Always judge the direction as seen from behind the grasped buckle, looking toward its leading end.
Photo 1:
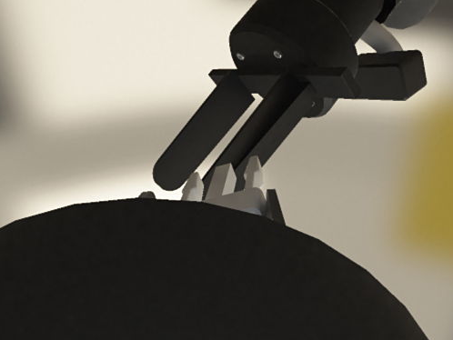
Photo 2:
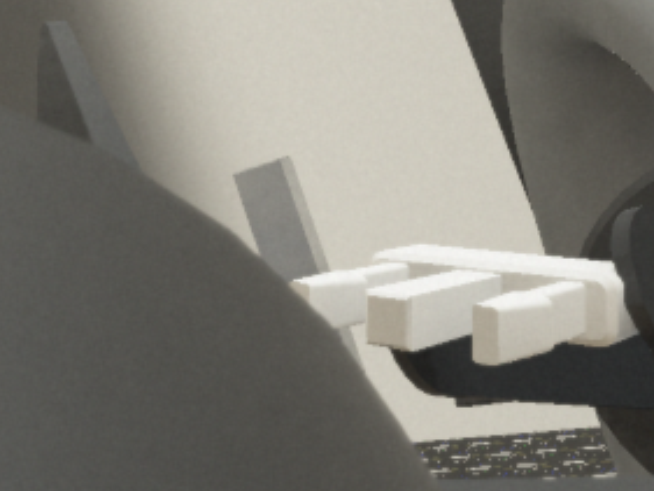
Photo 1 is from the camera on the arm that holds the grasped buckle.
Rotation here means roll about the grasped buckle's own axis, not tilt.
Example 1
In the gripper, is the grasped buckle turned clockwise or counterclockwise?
Counterclockwise
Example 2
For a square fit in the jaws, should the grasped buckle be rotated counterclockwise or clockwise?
Clockwise
